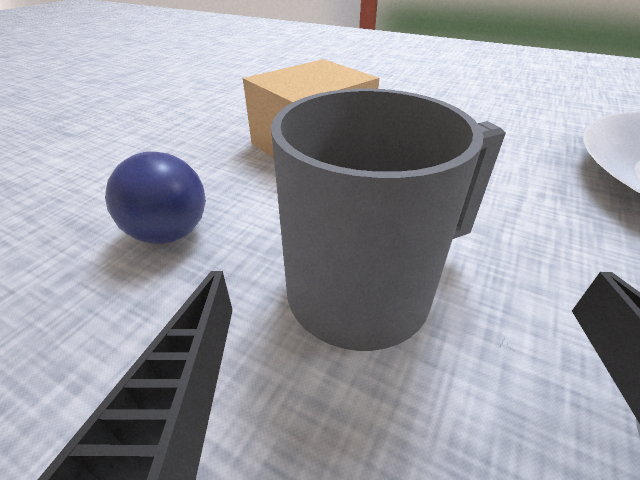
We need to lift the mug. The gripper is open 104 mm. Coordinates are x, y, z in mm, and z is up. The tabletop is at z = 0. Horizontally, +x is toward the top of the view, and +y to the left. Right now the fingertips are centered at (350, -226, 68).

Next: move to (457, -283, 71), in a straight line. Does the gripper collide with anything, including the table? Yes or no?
Yes

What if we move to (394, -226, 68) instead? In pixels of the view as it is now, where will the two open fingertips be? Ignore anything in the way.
(249, 203) and (521, 204)

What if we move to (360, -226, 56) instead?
(240, 292) and (550, 293)

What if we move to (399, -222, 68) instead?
(241, 197) and (506, 197)

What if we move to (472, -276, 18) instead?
(356, 197) and (520, 197)

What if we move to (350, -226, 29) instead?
(246, 362) and (533, 363)

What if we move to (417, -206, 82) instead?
(205, 142) and (461, 142)
